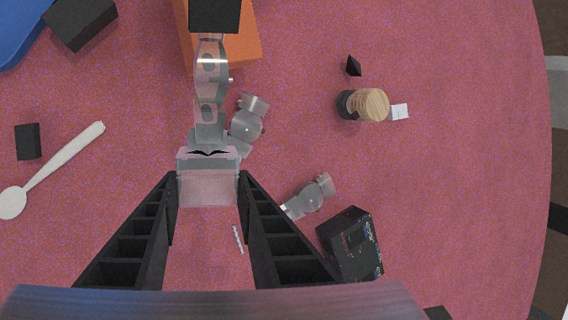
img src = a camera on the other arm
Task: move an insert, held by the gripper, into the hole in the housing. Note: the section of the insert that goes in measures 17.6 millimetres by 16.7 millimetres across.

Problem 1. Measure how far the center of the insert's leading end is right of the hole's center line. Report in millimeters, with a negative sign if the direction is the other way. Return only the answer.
-0.3

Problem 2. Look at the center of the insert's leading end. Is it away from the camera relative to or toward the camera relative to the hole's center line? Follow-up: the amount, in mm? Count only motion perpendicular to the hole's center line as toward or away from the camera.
Can't tell exactly from this view: probably between 11.0 mm toward and 0.0 mm. A closer look or another angle would help.

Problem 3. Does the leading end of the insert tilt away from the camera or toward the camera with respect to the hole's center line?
away

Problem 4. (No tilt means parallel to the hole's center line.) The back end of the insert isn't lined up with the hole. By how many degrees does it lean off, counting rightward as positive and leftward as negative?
+2°

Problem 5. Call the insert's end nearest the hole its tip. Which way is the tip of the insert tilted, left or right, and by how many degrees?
Left, 2 degrees

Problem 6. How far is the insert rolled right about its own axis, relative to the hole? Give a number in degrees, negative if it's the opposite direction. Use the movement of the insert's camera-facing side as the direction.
4

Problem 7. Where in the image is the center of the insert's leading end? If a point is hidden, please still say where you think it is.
[206, 147]

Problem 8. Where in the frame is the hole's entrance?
[207, 151]

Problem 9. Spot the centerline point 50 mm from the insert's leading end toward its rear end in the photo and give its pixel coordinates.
[210, 37]

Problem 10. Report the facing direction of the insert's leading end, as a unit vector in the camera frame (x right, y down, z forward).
[-0.04, 0.84, 0.53]

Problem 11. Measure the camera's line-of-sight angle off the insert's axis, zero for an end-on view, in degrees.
68 degrees

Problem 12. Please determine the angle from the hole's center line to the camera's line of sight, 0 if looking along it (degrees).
79 degrees

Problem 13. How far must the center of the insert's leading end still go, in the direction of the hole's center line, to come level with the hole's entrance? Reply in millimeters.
3.2 mm

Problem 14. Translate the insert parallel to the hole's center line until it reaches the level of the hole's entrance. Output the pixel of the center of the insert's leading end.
[206, 154]

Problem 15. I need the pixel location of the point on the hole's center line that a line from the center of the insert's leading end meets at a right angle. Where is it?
[207, 145]

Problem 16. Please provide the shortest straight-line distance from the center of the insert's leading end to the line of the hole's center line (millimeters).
6.2 mm
